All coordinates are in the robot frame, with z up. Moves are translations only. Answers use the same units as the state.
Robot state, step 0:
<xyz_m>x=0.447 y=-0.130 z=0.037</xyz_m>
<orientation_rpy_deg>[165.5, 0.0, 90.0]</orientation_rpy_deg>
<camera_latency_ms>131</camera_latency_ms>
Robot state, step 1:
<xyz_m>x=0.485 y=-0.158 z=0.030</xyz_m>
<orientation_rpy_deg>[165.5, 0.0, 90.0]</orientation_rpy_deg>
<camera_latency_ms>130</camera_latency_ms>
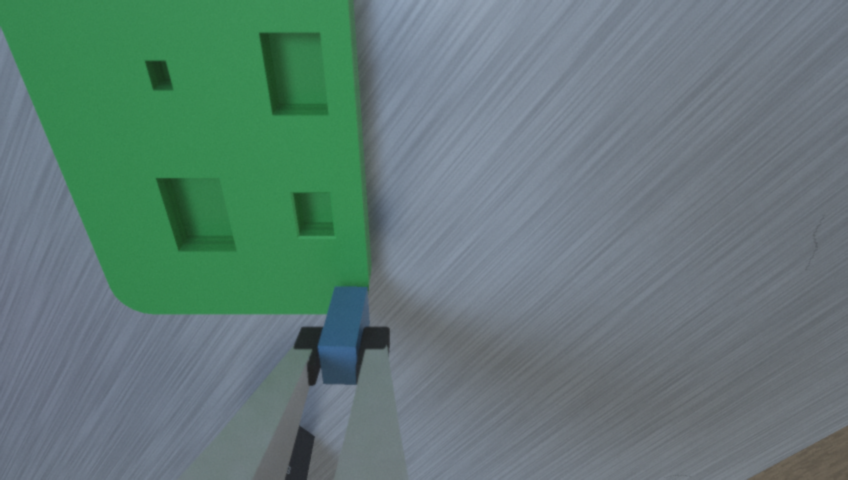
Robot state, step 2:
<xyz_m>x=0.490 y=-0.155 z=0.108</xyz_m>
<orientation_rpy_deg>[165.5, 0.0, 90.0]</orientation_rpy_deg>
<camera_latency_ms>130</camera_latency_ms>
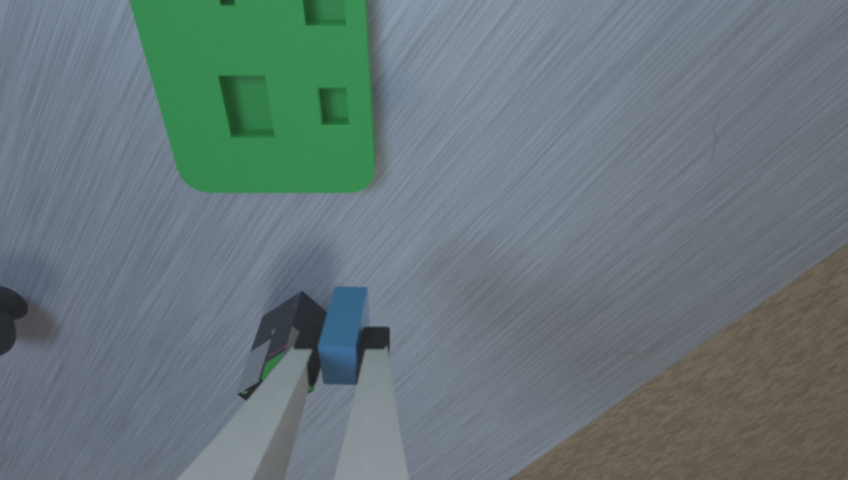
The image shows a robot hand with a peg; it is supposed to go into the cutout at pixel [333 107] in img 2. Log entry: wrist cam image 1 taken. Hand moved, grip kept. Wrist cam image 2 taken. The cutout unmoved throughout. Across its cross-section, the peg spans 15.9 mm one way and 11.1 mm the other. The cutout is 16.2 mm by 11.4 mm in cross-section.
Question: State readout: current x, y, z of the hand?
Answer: x=0.490 y=-0.155 z=0.108
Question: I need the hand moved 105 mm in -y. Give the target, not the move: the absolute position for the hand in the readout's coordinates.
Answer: x=0.490 y=-0.260 z=0.108
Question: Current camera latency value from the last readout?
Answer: 130 ms
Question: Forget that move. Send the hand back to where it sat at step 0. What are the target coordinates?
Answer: x=0.447 y=-0.130 z=0.037
